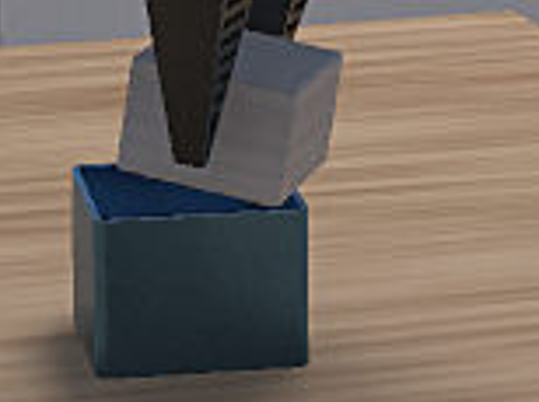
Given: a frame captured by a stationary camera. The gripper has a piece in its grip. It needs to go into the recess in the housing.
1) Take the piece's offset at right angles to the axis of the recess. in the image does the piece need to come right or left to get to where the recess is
left

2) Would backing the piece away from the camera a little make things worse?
No

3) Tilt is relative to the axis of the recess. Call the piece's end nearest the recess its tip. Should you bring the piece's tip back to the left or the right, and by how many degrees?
The right, 9°

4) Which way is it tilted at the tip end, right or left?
left

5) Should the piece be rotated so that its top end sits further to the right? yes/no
no

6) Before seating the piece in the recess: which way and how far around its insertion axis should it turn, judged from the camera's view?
counterclockwise 27°

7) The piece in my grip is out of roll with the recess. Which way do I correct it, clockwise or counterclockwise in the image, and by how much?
Counterclockwise, by 27°.

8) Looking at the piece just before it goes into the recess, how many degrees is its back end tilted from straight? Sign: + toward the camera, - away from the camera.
+4°
